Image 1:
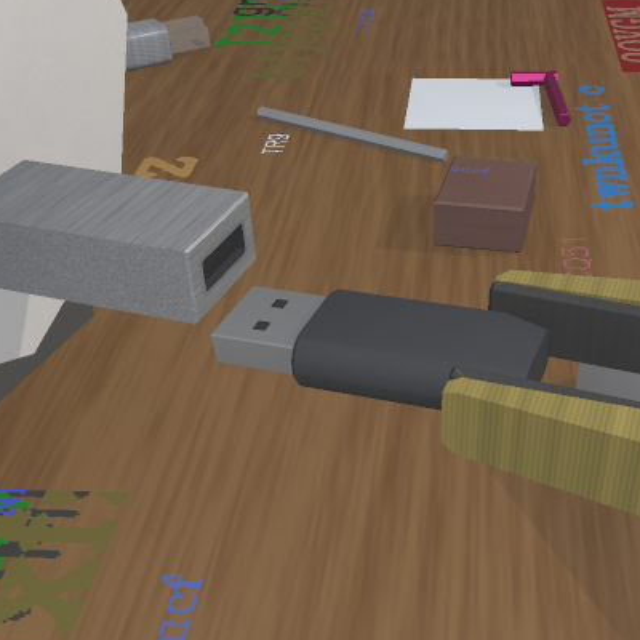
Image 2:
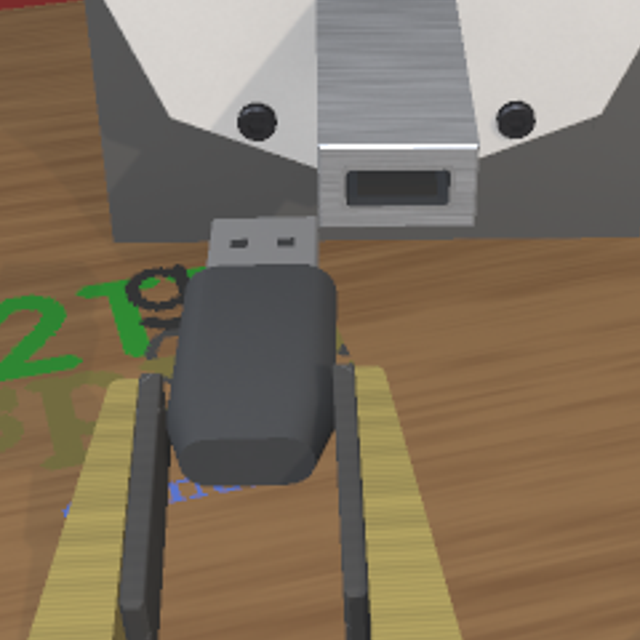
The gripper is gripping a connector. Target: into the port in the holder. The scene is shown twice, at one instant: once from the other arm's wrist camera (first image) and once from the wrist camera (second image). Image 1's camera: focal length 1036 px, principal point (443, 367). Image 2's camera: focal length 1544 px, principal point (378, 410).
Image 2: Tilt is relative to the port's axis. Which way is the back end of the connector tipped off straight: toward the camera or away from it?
The back end is tipped toward the camera.

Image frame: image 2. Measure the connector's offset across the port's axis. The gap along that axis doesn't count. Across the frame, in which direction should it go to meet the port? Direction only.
right
